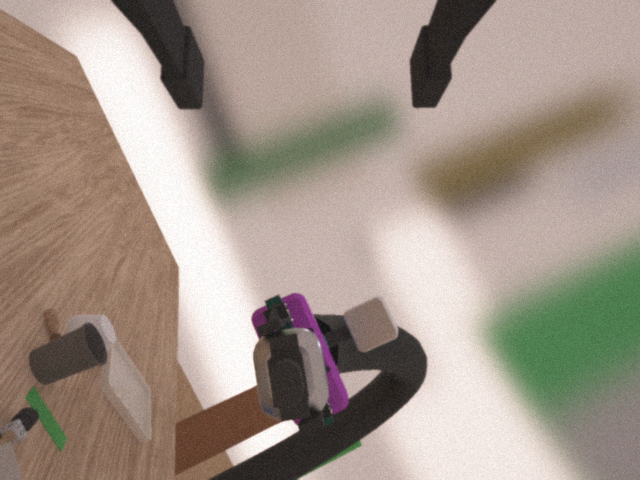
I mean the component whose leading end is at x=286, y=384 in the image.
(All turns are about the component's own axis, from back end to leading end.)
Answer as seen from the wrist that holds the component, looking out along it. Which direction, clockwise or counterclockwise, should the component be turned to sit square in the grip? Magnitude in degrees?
Clockwise, 14°
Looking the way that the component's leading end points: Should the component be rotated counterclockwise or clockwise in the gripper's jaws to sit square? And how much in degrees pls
Clockwise, 14°
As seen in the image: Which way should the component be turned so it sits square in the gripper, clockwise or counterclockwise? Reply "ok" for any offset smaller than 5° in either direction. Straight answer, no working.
Counterclockwise
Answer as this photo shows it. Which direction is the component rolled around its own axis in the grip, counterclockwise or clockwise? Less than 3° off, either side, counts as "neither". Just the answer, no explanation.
Clockwise
